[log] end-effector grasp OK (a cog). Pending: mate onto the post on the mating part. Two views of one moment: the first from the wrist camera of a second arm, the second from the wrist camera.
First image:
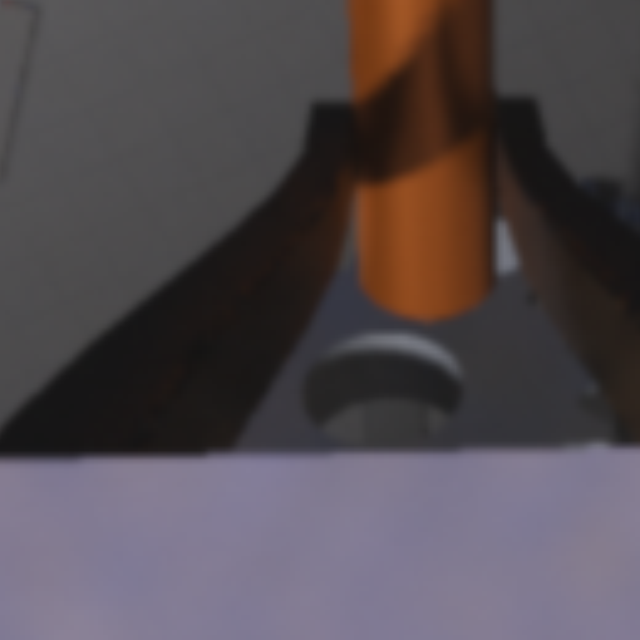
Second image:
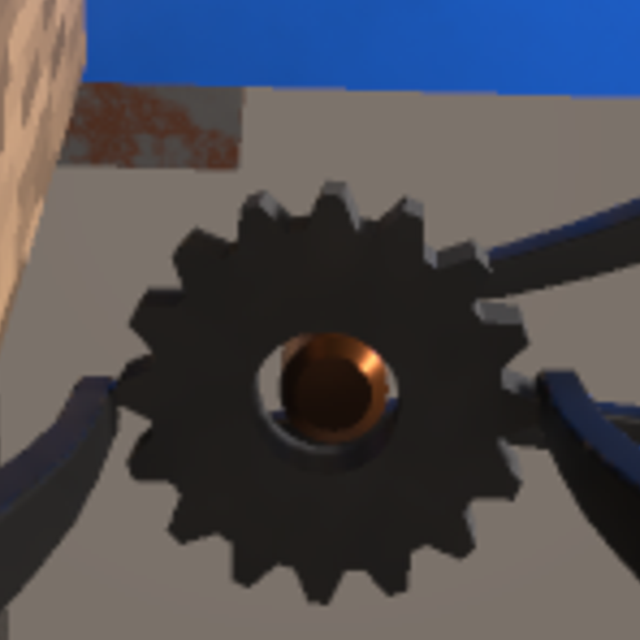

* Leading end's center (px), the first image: [382, 388]
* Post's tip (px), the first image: [429, 291]
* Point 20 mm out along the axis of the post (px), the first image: [433, 463]
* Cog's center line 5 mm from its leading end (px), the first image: [385, 428]
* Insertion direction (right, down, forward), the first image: [-0.03, -0.92, -0.39]
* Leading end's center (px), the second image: [329, 380]
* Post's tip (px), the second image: [333, 394]
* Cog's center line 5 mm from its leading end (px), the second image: [326, 394]
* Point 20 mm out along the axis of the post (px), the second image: [335, 445]
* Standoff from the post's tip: 0.0113 m
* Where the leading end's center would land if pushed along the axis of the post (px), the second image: [328, 354]
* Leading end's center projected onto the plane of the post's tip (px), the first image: [378, 289]
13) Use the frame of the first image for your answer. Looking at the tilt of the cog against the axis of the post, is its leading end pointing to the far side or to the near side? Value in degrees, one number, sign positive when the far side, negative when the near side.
-3.4
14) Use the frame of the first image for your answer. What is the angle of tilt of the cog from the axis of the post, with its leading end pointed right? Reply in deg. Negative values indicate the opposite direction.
-1.9
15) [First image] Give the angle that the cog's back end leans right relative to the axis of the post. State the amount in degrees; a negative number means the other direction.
1.9
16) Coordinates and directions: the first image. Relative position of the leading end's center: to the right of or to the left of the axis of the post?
Left
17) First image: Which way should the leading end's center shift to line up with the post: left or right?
Right
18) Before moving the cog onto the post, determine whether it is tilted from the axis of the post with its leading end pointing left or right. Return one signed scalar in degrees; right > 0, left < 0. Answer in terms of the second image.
3.4
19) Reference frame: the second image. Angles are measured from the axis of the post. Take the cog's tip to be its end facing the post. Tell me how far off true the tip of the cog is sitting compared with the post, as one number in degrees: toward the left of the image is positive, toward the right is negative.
-3.4°
